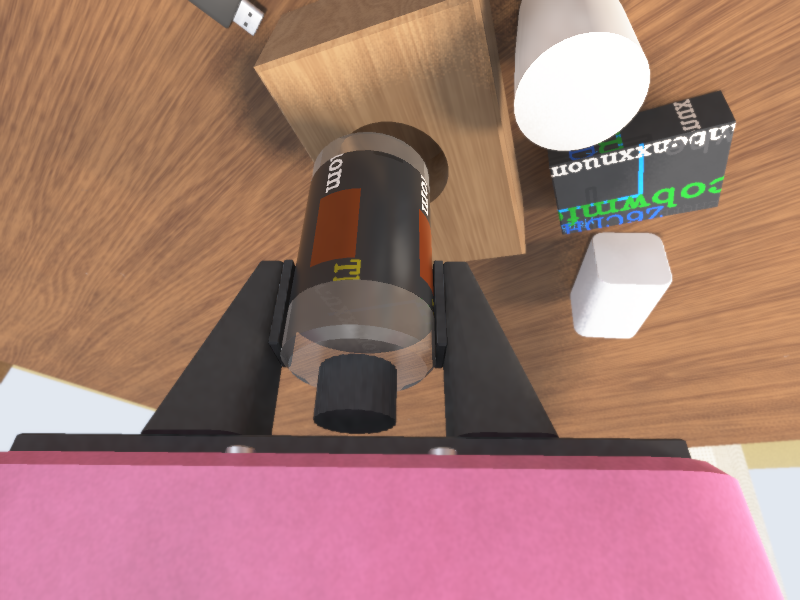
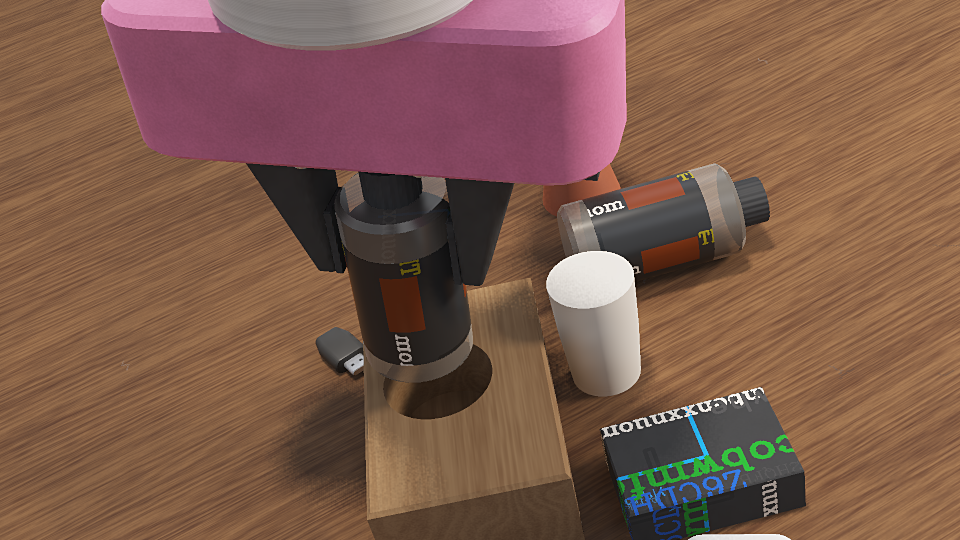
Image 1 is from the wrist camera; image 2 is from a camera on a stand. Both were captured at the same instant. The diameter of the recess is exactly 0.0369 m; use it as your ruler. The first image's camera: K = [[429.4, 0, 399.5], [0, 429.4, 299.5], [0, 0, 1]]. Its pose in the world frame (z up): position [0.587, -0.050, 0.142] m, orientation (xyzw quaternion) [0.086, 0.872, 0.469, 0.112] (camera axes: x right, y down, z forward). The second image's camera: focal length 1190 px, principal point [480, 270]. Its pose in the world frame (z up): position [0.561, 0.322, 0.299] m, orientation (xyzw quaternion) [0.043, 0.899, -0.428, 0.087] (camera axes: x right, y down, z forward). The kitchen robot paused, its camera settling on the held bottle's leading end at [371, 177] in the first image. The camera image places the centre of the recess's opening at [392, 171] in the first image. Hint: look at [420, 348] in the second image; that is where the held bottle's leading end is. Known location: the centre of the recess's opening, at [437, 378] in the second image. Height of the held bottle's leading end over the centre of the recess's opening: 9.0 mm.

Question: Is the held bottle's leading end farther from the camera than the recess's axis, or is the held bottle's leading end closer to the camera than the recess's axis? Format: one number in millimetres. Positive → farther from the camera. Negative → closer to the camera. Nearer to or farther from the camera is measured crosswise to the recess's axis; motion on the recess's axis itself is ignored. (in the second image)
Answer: 6.7
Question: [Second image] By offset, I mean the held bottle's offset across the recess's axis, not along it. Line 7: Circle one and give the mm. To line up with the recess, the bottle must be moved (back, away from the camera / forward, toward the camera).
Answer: Forward, toward the camera, 6.7 mm
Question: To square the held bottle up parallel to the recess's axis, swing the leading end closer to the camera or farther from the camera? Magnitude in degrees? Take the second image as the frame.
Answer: 2.6° closer
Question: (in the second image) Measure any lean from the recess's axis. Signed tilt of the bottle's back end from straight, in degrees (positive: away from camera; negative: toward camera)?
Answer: -2.6°
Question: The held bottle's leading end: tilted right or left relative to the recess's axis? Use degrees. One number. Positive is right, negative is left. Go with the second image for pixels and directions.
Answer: -5.4
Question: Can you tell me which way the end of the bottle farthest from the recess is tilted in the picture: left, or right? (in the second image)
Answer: Right
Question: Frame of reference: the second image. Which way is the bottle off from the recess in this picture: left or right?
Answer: left
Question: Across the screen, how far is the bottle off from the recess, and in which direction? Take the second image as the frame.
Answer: 2.6 mm to the left
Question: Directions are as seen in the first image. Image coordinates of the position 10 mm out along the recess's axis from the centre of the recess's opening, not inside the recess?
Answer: [388, 192]
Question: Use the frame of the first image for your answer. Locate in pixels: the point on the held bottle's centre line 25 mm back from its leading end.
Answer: [367, 239]
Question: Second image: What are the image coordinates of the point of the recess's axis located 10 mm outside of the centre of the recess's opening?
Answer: [430, 356]
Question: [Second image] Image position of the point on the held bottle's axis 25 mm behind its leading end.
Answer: [410, 291]
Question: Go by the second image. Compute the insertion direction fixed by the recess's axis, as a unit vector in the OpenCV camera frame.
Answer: [0.19, 0.76, 0.62]
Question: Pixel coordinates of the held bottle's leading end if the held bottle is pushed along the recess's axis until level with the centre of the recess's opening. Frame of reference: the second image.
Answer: [426, 367]
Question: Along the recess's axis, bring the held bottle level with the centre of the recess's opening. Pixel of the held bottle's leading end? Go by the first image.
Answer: [375, 158]
